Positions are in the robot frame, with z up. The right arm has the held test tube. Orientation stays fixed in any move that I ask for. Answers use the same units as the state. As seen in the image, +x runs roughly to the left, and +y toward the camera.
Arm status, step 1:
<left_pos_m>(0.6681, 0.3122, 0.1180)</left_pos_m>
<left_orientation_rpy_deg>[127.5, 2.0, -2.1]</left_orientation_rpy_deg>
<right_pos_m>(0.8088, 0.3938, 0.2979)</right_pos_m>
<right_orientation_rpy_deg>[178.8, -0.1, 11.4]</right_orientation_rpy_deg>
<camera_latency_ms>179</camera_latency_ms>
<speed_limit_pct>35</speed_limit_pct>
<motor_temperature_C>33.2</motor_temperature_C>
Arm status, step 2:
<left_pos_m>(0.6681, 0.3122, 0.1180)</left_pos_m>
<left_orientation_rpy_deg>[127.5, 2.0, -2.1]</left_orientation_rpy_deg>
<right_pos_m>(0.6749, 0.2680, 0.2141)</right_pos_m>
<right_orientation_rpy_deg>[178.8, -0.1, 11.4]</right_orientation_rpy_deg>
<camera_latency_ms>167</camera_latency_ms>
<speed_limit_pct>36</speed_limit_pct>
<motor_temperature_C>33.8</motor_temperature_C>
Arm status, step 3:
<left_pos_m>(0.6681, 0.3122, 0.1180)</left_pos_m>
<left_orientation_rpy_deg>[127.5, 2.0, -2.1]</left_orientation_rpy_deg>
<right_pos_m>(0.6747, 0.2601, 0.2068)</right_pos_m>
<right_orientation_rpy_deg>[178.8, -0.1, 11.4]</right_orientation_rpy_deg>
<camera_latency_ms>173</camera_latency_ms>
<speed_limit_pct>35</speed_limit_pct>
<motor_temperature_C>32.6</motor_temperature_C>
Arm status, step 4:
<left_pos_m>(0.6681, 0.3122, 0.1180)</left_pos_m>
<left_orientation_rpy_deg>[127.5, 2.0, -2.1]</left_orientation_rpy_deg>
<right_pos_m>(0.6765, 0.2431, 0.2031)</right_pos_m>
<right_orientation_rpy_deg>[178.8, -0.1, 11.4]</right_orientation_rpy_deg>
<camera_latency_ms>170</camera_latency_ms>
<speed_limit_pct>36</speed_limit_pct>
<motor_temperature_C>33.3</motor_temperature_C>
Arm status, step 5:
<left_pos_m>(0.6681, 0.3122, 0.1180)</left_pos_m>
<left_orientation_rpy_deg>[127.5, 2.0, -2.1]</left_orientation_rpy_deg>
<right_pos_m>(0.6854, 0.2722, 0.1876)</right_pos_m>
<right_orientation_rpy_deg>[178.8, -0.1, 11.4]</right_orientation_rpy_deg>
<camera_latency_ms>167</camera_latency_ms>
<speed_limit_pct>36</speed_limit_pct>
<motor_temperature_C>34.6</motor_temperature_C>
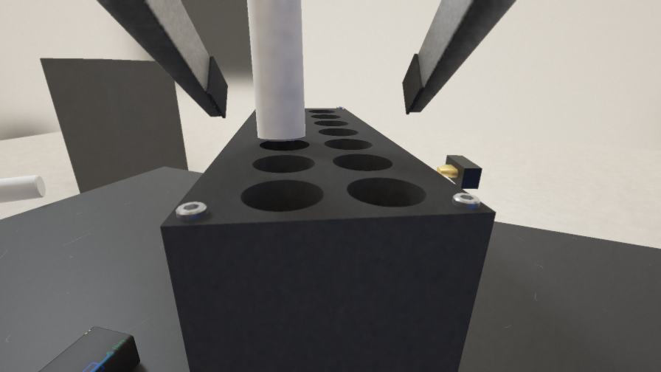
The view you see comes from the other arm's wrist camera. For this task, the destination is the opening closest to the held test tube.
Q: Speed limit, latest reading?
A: 36%

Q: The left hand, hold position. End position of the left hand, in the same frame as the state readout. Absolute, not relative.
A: (0.6681, 0.3122, 0.1180)
